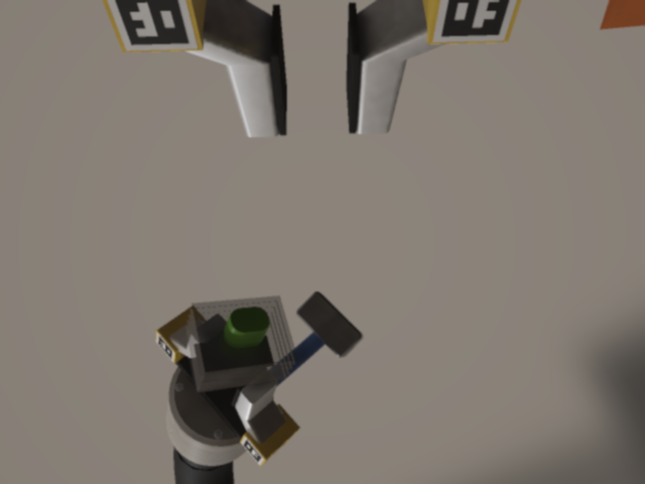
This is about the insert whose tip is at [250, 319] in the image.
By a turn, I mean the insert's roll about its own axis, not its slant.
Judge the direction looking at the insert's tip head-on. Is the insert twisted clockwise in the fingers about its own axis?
Yes
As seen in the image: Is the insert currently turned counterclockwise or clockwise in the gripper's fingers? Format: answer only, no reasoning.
Clockwise
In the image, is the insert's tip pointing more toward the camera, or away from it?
Toward
